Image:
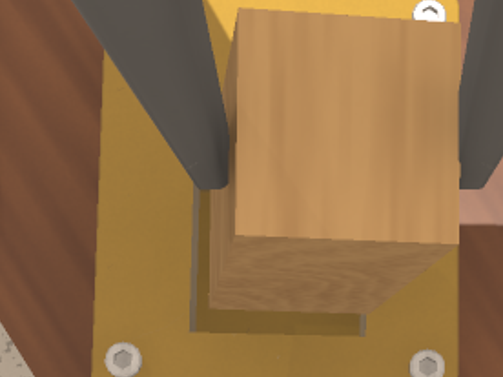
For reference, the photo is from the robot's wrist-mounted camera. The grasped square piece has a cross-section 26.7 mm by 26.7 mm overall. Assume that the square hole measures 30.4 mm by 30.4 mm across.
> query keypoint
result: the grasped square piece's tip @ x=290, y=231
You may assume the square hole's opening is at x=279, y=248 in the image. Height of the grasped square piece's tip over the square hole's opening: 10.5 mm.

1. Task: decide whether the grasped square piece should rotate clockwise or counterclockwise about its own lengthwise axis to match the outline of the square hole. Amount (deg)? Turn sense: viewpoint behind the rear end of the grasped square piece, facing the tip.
1° clockwise
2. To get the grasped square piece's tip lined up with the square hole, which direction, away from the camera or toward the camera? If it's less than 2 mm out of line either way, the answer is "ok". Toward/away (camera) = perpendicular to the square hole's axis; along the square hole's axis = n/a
ok
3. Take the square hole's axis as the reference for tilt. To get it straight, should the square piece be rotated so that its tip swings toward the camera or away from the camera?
Toward the camera
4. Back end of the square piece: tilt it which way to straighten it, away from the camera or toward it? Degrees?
Away from the camera, 6°
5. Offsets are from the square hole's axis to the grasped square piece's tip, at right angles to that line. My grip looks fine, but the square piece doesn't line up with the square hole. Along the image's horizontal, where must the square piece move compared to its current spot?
To the left of it.
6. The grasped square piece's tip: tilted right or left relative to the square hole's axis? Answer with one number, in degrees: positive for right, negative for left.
-6
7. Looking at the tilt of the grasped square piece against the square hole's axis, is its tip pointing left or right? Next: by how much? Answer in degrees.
6° left
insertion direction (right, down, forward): [-0.05, 0.12, 0.99]
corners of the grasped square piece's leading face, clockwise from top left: x=211, y=147, x=370, y=155, x=369, y=314, x=208, y=308
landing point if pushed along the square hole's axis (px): x=290, y=249
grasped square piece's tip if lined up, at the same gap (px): x=279, y=231
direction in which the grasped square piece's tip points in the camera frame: [-0.15, 0.02, 0.99]
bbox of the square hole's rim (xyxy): [189, 161, 367, 336]
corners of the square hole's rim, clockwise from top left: x=193, y=161, x=367, y=167, x=365, y=336, x=189, y=332
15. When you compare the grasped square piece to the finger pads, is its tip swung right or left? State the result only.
left
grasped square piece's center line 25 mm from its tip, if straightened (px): x=292, y=181
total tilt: 8°
